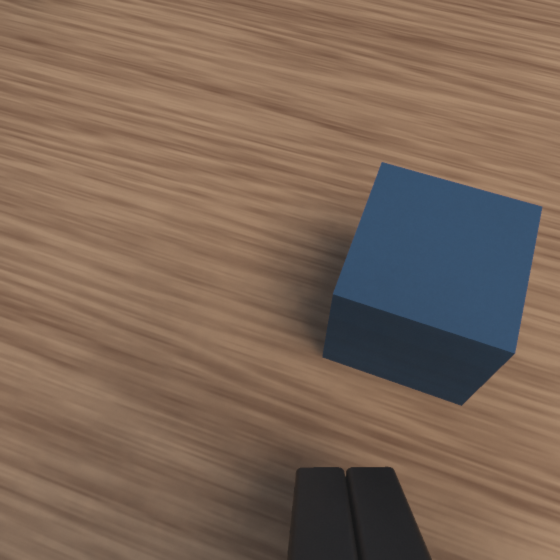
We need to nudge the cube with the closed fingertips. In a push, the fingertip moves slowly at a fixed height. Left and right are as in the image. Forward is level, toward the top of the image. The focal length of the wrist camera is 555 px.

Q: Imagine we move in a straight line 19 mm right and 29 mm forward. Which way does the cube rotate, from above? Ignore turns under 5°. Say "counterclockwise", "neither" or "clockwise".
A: counterclockwise

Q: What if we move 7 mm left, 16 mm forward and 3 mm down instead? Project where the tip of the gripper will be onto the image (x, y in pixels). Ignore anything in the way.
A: (301, 404)
